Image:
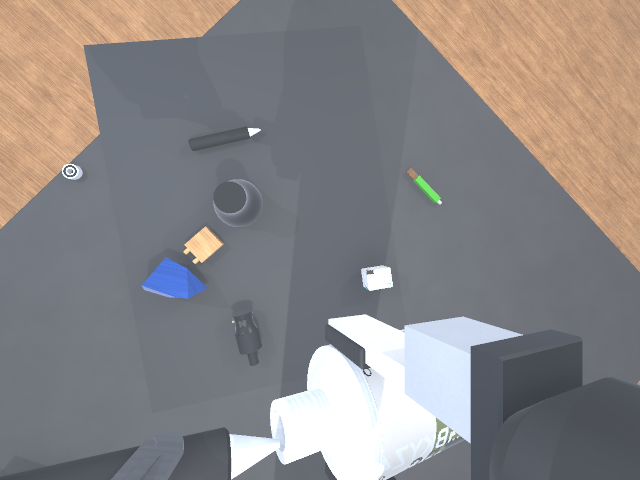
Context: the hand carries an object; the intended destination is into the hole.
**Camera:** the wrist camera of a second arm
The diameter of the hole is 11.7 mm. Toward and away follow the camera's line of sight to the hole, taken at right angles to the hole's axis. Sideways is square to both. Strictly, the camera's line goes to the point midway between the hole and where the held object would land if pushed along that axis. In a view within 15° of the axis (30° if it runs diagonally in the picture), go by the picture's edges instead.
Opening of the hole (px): (278, 430)
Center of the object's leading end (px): (279, 443)
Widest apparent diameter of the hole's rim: 42 px
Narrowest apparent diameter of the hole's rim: 10 px
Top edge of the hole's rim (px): (275, 410)
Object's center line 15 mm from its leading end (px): (229, 456)
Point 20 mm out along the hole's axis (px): (214, 452)
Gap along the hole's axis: 1.3 mm
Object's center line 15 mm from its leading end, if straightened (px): (229, 460)
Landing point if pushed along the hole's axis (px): (282, 441)
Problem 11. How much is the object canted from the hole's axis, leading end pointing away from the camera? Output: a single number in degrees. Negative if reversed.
-2
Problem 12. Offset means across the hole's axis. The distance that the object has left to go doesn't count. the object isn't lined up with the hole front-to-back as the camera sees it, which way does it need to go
back, away from the camera
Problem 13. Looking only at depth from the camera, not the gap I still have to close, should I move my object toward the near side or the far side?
Toward the far side.
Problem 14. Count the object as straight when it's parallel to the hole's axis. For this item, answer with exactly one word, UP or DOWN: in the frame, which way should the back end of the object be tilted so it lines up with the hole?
DOWN
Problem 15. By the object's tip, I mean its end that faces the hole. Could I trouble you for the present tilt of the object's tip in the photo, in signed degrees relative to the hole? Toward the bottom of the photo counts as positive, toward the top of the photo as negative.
+4°
